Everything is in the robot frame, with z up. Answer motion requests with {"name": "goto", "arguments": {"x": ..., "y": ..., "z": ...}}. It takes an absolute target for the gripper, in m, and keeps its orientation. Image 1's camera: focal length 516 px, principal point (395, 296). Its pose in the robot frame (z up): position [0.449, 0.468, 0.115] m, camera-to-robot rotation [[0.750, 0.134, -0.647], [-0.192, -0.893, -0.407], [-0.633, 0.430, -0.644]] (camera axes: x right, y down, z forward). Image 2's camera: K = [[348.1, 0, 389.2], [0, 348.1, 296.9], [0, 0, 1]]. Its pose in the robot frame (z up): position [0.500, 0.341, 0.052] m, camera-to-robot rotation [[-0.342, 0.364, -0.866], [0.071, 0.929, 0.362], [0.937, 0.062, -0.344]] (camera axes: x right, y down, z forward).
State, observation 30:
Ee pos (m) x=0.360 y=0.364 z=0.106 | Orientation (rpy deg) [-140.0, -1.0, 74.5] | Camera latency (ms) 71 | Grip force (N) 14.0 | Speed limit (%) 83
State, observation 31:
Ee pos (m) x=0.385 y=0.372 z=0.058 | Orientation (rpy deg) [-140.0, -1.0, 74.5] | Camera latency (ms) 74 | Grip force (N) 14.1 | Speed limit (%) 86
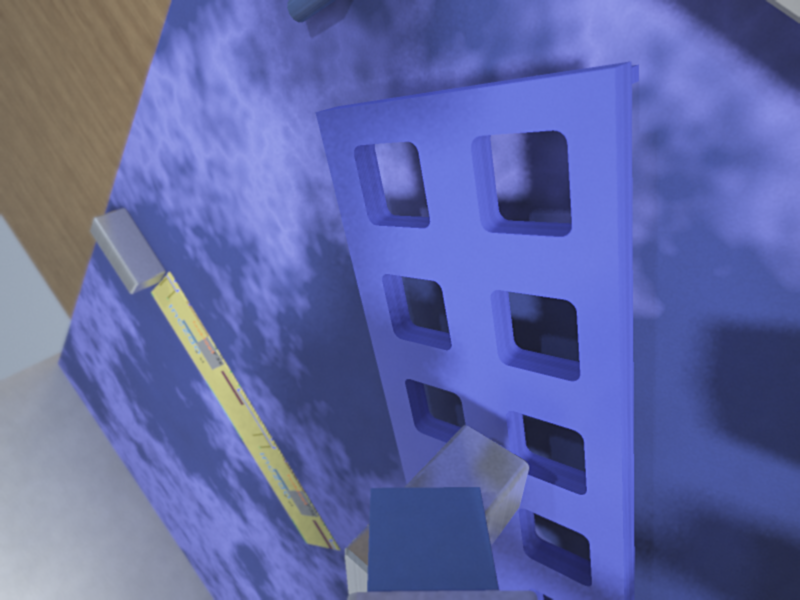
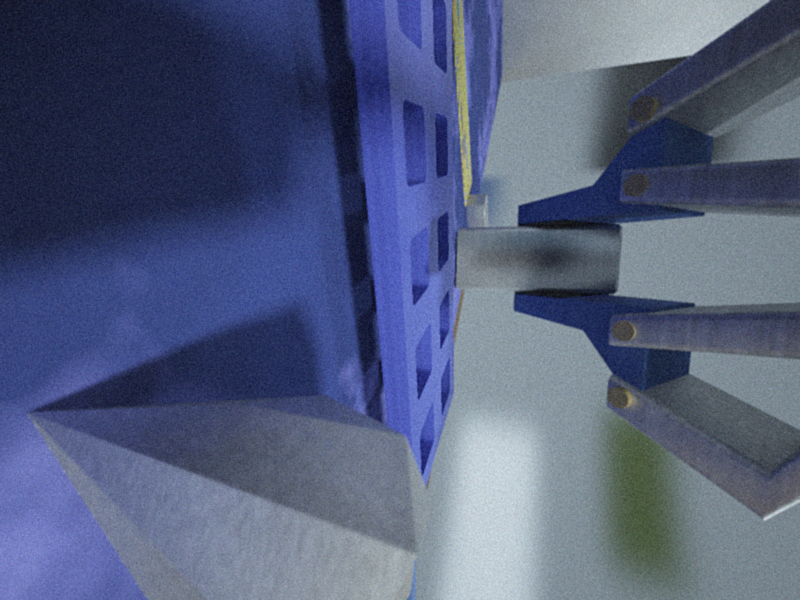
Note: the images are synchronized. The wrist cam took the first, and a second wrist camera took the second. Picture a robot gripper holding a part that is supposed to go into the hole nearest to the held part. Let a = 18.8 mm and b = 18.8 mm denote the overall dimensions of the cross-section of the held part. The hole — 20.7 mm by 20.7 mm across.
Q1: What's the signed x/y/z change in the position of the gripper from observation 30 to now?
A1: x=0.025 y=0.008 z=-0.048

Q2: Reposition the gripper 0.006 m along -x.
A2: {"name": "goto", "arguments": {"x": 0.379, "y": 0.372, "z": 0.058}}

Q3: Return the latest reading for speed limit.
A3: 86%
